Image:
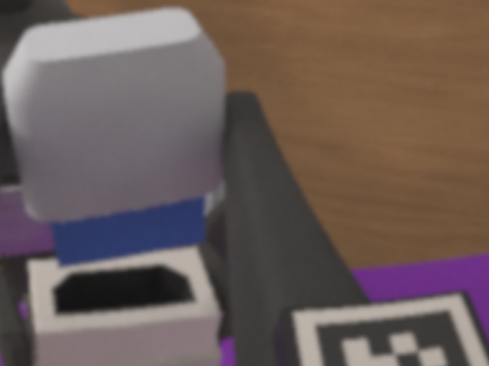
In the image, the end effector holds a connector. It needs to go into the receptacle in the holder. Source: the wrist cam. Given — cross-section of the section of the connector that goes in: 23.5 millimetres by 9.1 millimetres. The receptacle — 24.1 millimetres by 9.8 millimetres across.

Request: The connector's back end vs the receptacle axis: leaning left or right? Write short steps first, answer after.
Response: Leading end at (126,238)
30 mm back along its center line: (115,98)
If it were straight, that would be at (136,97)
The difference has a component of 19.9 px left
At about 7.2 px/mm, that's 19.9 / 7.2 = 2.8 mm
Its back end leans asin(2.8 / 30) = 5° that way, so its leading end points right
Final answer: Left

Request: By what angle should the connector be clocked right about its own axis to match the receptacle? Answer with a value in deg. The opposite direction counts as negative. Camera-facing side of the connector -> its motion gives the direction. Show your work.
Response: Across its leading end, its midline runs from (54,249) to (196,224)
Matched to the receptacle, that would run from (54,247) to (197,226)
So it's rolled about 2° right
Final answer: -2

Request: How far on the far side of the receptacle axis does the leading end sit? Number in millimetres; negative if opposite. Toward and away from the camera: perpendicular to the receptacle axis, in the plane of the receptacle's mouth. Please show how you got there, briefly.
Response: Leading end at (126,238), receptacle at (122,288)
Gap along the axis ≈ 17.0 mm
Pushed straight in, it lands at (122,297)
Its miss has a component of 8.2 px towards the camera
Scale that way ≈ 4.1 px/mm
Offset = 8.2 / 4.1 = 2.0 mm
Final answer: -2.0
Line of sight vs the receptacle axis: 38°
